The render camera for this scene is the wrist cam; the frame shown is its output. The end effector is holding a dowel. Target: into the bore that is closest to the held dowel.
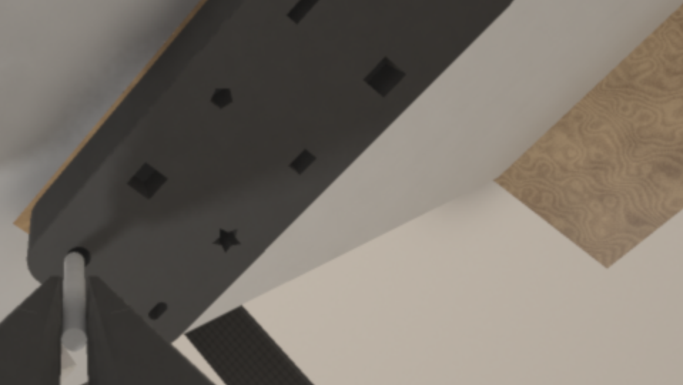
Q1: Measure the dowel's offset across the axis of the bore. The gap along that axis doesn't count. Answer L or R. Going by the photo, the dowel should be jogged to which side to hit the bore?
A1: R
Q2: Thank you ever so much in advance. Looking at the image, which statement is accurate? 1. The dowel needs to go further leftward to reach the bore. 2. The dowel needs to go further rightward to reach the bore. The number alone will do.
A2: 2
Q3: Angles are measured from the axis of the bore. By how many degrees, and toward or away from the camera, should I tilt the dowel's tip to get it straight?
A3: 10 degrees, toward the camera.
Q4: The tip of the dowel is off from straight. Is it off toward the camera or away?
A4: away
